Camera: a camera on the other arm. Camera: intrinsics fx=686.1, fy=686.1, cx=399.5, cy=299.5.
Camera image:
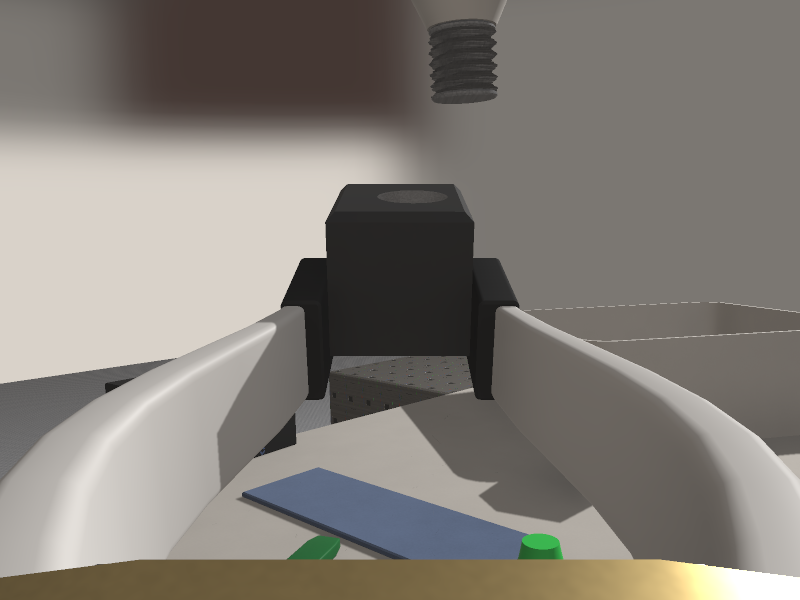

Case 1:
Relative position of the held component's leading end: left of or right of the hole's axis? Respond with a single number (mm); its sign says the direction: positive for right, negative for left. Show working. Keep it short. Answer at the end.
Leading end at [464, 99], hole at [412, 196]
Gap along the axis ≈ 19.2 mm
Pushed straight in, it lands at [461, 192]
Its miss has a component of 49.2 px right
Scale that way ≈ 4.75 px/mm
Offset = 49.2 / 4.75 = 10.4 mm
=> 10.4
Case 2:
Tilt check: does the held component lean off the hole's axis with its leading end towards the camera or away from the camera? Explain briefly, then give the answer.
If it were straight, the held component would be seen about 87° from end-on
It's seen about 98° from end-on
Its rear end leans 98 - 87 = 11° away from the camera, so its leading end points towards the camera
=> Towards
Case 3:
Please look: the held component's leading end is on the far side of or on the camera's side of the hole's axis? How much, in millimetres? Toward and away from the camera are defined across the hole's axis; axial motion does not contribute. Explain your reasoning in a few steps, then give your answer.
Leading end at [464, 99], hole at [412, 196]
Gap along the axis ≈ 19.2 mm
Pushed straight in, it lands at [461, 192]
Its miss has a component of 4.1 px away from the camera
Scale that way ≈ 0.86 px/mm
Offset = 4.1 / 0.86 = 4.8 mm
=> 4.8 mm to the far side
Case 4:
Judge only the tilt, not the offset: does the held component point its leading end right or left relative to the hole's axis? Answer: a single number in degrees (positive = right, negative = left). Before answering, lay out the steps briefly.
Leading end at [464, 99]
10 mm back along its center line: [462, 48]
If it were straight, that would be at [466, 47]
The difference has a component of 3.2 px left
At about 4.99 px/mm, that's 3.2 / 4.99 = 0.6 mm
Its rear end leans asin(0.6 / 10) = 3° that way, so its leading end points right
=> 3
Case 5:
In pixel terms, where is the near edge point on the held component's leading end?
[465, 94]
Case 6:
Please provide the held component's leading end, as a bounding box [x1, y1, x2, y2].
[431, 94, 497, 104]
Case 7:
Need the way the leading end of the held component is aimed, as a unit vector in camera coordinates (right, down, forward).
[0.05, 0.99, 0.15]
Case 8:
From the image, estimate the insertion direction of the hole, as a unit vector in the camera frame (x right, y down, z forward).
[0.00, 0.95, 0.33]
